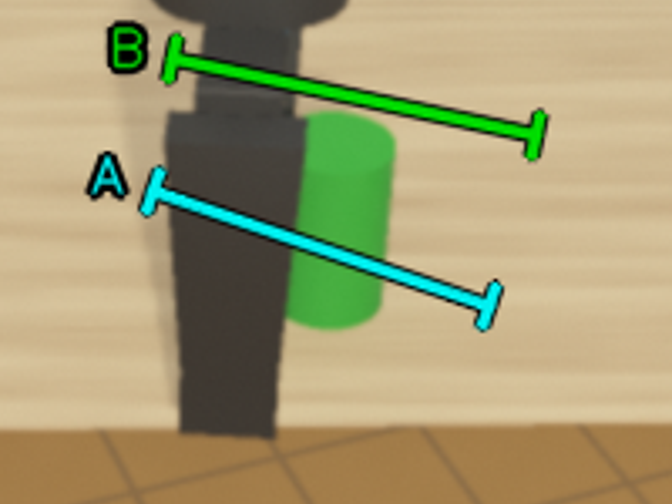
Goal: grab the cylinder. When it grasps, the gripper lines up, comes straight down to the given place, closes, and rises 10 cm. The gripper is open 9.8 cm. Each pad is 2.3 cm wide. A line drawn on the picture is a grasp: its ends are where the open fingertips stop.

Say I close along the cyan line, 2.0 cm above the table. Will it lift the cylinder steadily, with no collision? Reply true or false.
true
